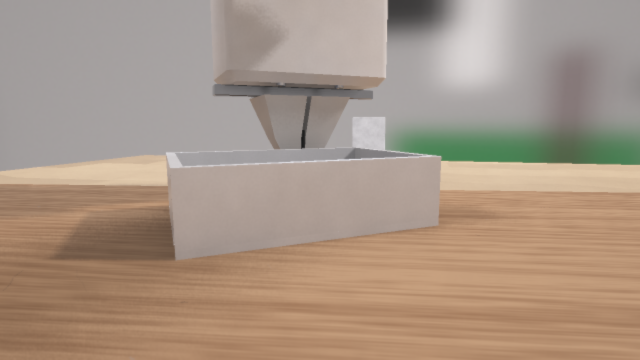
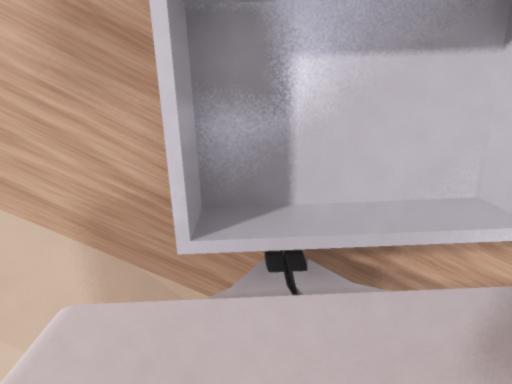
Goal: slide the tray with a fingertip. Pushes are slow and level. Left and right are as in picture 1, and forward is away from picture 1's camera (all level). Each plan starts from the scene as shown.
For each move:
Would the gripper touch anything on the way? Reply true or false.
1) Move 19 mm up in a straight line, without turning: false
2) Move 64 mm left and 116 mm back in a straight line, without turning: true
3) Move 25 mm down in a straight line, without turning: true
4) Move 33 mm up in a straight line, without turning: false
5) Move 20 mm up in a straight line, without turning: false
